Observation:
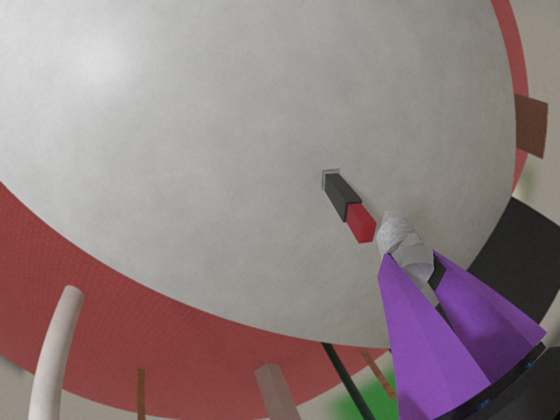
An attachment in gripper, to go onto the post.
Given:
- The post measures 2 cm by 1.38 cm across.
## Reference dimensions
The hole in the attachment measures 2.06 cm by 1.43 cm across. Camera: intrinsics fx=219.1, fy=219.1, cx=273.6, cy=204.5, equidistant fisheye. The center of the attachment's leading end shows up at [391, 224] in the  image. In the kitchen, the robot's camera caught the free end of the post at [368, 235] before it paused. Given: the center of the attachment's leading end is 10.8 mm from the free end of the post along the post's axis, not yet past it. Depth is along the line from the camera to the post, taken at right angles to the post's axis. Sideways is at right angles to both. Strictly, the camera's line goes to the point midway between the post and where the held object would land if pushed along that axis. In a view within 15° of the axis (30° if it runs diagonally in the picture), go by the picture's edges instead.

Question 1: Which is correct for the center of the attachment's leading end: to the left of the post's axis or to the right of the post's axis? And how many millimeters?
right, 20.4 mm
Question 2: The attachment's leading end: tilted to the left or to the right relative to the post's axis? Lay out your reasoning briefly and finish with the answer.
Leading end at [391, 224]
50 mm back along its center line: [409, 271]
If it were straight, that would be at [425, 266]
The difference has a component of 16.3 px to the left
At about 1.57 px/mm, that's 16.3 / 1.57 = 10.4 mm
Its tail end leans asin(10.4 / 50) = 12° that way, so its leading end points to the right
=> right
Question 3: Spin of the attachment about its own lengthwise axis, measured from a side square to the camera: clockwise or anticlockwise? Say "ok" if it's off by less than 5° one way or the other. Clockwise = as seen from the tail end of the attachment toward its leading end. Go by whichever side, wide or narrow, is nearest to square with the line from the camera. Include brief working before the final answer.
Across its leading end, its midline runs from [381, 224] to [402, 225]
Square to the camera, that would run from [381, 229] to [402, 219]
So it's rolled about 35° clockwise
=> clockwise
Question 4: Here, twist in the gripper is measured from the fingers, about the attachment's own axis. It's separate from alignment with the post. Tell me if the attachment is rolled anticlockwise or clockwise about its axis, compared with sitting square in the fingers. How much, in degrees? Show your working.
Across its leading end, its midline runs from [381, 224] to [402, 225]
Square in the fingers, that would run from [381, 223] to [402, 225]
So it's rolled about 0°
=> 0°
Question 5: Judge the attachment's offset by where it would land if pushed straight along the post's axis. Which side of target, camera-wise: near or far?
Near.
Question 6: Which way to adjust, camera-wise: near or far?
Far.
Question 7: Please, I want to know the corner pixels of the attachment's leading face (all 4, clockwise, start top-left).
[385, 210], [406, 212], [397, 237], [377, 236]
